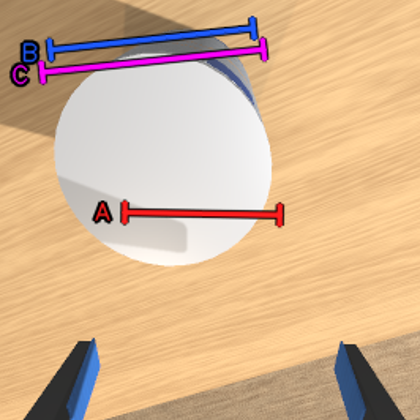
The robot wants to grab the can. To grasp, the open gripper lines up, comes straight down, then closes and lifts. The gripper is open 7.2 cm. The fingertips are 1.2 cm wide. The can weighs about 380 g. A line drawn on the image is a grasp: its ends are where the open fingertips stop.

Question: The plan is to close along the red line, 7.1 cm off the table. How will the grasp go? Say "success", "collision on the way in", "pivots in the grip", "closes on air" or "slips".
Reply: collision on the way in
